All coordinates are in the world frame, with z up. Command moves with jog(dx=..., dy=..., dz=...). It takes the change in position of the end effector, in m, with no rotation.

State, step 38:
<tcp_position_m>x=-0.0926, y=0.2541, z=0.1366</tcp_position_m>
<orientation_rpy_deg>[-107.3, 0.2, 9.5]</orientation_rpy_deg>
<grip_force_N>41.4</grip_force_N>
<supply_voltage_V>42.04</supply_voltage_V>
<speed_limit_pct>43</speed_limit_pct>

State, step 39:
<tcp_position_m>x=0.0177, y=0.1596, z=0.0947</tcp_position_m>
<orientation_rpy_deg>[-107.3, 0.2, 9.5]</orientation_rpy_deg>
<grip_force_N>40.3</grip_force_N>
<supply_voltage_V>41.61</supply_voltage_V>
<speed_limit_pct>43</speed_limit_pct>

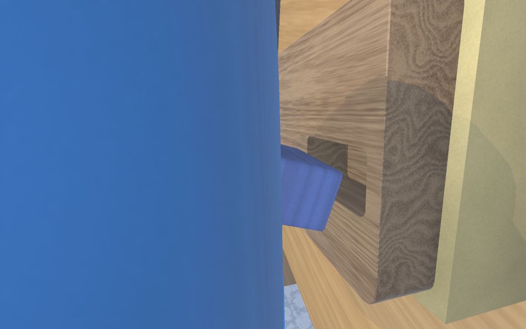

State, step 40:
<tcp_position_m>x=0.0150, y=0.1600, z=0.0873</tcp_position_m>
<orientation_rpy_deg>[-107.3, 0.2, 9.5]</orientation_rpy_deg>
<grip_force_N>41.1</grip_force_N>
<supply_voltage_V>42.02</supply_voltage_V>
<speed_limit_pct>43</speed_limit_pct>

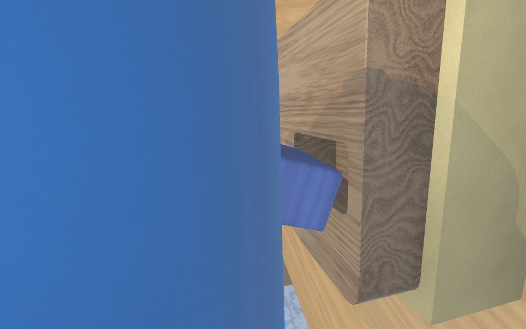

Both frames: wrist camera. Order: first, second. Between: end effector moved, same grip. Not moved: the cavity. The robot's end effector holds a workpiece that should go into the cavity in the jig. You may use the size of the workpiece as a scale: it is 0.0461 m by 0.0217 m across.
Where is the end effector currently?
x=0.0150, y=0.1600, z=0.0873
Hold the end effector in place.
jog(dx=0.0000, dy=0.0000, dz=0.0000)
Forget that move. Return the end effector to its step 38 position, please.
jog(dx=-0.1076, dy=0.0941, dz=0.0493)
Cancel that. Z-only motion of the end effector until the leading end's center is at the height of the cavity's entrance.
jog(dx=0.0000, dy=0.0000, dz=-0.0040)
